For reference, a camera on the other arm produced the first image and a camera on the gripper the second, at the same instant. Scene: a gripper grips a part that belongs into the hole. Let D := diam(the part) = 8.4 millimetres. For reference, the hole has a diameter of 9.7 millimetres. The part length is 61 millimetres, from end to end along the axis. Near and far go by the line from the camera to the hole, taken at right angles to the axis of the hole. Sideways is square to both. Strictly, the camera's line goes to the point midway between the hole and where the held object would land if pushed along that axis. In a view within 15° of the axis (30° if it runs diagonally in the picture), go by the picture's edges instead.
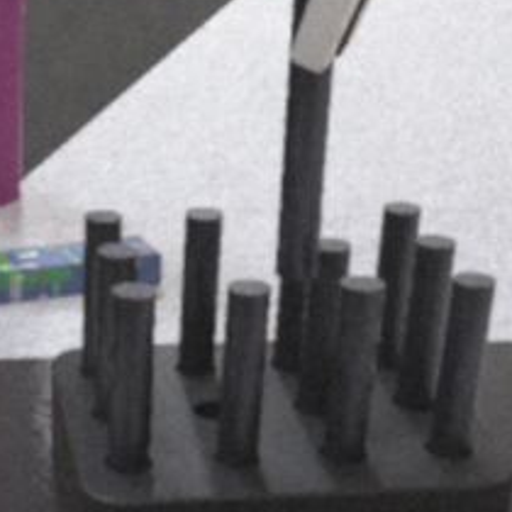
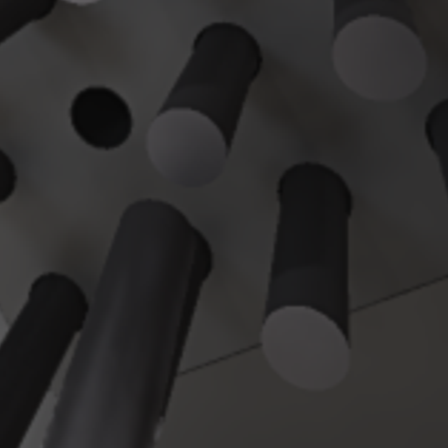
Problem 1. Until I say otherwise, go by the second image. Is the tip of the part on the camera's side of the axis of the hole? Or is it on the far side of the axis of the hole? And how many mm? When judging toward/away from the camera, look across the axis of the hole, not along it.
7.4 mm to the camera's side
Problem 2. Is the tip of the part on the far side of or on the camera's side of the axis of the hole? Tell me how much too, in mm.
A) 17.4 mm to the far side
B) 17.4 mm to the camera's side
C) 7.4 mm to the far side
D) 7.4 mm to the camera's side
D
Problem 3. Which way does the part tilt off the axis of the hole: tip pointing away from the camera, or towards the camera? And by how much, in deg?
6 deg towards
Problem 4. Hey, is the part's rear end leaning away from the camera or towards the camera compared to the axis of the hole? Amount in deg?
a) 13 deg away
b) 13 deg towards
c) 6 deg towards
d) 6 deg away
d
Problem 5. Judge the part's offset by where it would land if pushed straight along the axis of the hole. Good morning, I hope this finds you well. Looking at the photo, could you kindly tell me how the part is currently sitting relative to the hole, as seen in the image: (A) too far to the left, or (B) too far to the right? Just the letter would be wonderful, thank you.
B
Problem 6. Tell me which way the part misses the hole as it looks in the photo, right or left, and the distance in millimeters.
Right, 12.9 millimeters
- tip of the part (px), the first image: (295,271)
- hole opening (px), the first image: (214,410)
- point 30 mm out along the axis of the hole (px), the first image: (223,277)
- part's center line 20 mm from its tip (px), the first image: (302,178)
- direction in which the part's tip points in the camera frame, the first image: [0.03, 0.81, 0.58]
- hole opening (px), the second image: (100,117)
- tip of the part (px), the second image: (156,234)
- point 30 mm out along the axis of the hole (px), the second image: (39,200)
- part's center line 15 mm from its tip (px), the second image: (131,327)
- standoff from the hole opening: 33.7 mm
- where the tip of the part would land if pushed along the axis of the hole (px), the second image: (200,129)
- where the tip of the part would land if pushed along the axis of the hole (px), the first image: (282,423)
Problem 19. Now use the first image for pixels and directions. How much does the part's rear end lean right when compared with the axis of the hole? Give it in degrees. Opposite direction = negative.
-1
